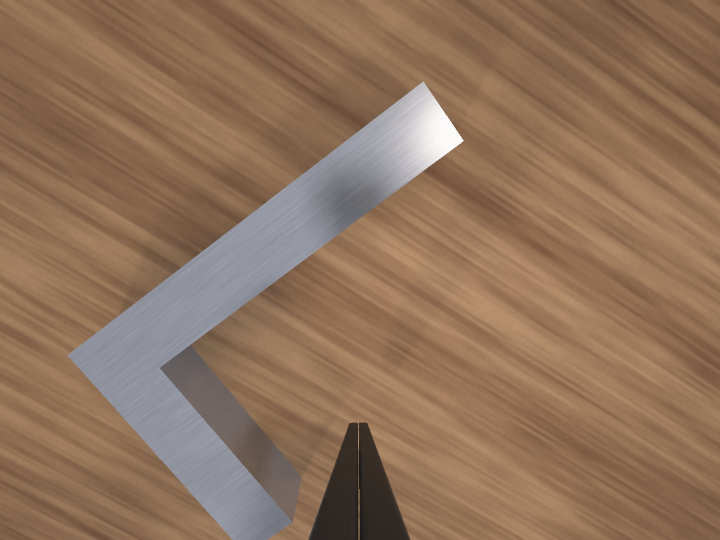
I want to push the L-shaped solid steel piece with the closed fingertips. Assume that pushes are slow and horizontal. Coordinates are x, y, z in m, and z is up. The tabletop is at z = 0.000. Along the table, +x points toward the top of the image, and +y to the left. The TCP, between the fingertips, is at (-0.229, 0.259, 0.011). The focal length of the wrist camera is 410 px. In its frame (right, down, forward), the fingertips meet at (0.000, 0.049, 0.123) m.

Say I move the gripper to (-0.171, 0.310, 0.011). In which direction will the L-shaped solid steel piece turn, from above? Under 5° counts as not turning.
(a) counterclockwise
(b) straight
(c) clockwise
b

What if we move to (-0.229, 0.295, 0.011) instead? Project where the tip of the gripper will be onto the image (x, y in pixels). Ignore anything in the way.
(236, 432)
